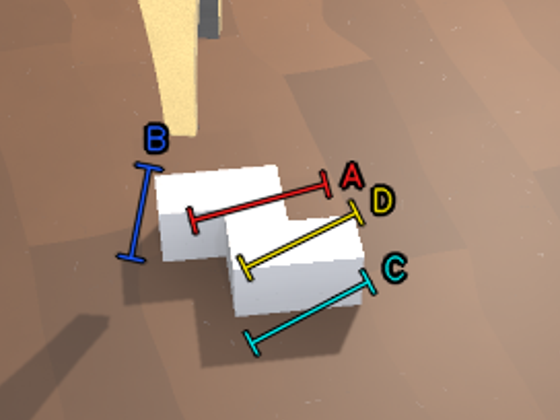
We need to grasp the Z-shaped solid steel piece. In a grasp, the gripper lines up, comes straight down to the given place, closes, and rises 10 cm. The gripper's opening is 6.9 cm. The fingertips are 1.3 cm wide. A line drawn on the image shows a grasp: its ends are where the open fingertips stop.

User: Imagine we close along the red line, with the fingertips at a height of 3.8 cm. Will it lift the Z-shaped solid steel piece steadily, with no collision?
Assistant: No.
